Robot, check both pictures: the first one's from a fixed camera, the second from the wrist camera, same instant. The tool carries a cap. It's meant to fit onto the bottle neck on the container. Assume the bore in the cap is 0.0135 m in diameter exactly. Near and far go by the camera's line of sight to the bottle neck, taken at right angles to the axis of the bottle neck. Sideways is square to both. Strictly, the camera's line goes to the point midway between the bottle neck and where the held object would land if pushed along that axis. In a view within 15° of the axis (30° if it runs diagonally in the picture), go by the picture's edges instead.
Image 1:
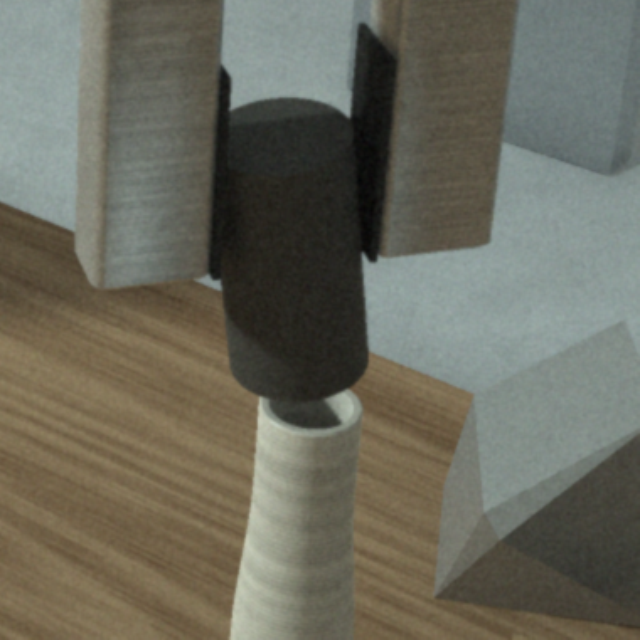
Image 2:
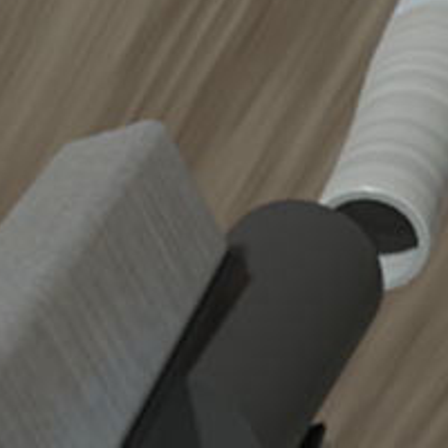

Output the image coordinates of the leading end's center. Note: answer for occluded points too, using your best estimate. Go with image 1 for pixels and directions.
x=299, y=361
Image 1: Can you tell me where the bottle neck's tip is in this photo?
x=311, y=404
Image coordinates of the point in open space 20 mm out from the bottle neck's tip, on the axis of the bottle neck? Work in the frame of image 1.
x=322, y=264
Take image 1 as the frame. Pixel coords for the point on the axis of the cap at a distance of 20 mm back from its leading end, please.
x=286, y=221
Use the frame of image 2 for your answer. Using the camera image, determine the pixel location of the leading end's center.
x=302, y=275
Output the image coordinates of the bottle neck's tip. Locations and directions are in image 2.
x=368, y=241
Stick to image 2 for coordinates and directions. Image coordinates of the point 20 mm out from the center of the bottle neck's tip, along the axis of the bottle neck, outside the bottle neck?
x=318, y=366
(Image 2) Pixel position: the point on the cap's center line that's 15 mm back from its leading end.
x=243, y=355
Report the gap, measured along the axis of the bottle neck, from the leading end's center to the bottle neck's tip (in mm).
9
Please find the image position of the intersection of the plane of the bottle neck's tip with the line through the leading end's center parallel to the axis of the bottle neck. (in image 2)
x=325, y=223
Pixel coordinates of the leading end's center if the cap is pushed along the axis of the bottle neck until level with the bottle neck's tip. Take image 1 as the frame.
x=294, y=423
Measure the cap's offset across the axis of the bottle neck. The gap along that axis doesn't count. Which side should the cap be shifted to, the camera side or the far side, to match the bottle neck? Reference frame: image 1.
The far side, 4 mm.
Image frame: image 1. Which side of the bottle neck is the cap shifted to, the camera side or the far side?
The camera side, 4 mm.
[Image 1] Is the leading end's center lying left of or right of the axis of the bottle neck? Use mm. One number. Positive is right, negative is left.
-2
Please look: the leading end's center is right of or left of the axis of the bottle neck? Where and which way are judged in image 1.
Left
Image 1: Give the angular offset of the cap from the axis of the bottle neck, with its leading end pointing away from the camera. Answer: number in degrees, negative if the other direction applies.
+4.0
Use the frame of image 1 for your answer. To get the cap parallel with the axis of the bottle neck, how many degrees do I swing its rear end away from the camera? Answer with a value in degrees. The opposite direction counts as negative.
+4.0
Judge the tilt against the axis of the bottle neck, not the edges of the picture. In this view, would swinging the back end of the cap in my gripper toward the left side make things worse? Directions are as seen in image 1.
Yes
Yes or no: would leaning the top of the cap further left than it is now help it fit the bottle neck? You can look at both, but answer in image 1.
no
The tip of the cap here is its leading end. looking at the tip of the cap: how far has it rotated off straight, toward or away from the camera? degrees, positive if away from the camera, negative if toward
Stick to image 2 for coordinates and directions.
+5.4°
